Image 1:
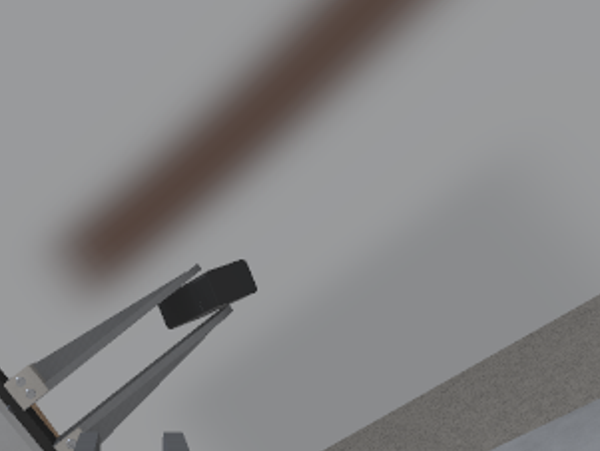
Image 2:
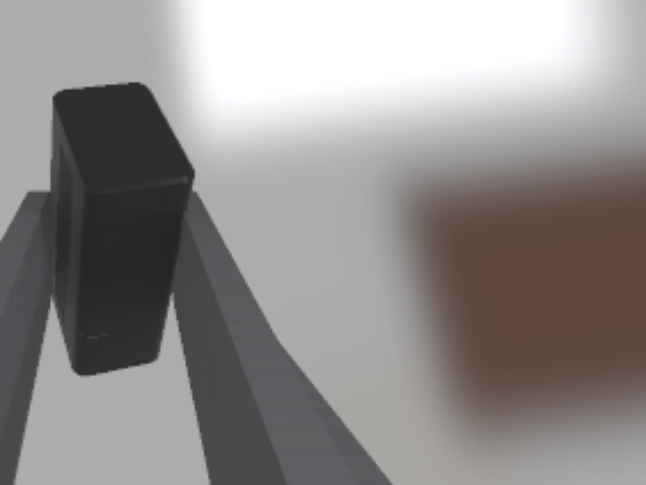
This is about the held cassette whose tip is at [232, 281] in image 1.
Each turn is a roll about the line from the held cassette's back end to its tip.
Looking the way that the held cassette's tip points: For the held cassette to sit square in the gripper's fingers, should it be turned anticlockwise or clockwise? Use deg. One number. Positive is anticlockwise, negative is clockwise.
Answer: -16.0
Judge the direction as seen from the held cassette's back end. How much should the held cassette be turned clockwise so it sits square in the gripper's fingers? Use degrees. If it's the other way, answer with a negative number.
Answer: 16.0
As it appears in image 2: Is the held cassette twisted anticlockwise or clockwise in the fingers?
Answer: anticlockwise
